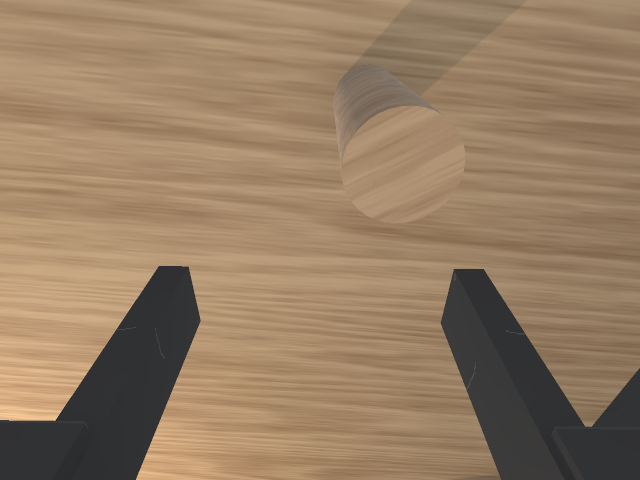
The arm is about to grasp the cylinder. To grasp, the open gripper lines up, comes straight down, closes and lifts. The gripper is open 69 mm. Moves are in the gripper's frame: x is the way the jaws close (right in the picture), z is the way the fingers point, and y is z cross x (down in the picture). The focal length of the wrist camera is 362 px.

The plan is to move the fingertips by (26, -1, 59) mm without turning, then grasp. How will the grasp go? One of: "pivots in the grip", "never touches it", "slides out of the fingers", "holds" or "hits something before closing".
slides out of the fingers
